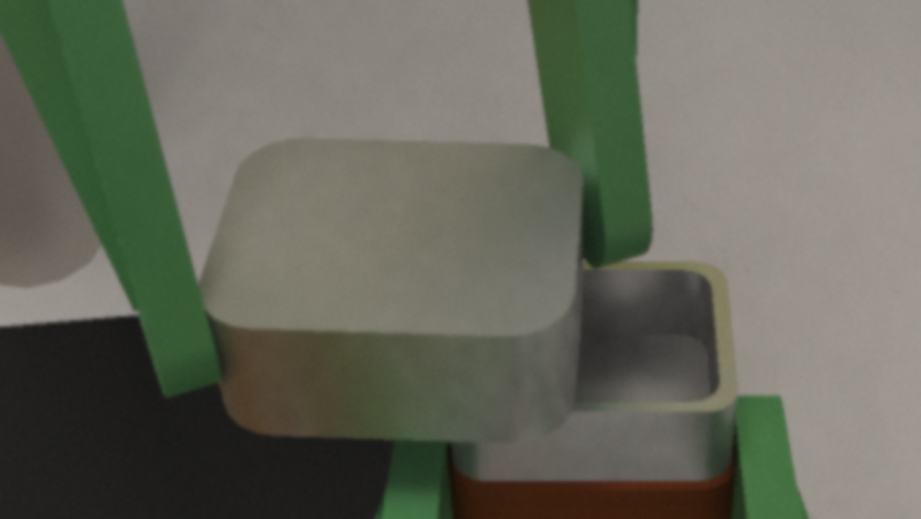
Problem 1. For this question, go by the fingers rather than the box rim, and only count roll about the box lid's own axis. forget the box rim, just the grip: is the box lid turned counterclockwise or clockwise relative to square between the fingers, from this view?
clockwise

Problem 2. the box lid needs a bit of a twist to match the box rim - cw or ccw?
ccw

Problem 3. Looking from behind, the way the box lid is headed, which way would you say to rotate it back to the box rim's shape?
Counterclockwise.

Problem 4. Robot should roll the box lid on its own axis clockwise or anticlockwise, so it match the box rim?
anticlockwise

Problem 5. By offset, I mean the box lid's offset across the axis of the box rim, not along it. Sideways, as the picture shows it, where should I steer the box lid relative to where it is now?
Further right

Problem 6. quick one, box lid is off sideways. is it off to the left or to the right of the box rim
to the left

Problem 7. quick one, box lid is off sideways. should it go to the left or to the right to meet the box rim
to the right
